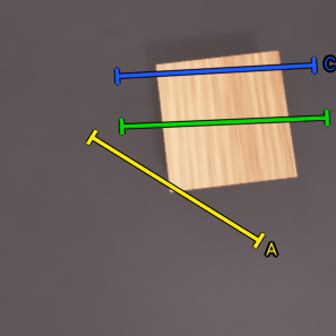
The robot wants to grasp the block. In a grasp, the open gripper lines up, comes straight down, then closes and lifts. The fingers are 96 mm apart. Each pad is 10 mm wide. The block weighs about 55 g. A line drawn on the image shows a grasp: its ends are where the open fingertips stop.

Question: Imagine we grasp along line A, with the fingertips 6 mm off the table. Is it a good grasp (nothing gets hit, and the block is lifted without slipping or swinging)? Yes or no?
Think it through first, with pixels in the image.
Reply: Open fingertips: (92, 137) and (259, 240)
Way in: clear.
The fingers overlap it by 25 mm from their tips.
They meet a corner or a slope.
That's too steep for friction to hold.
Answer: No
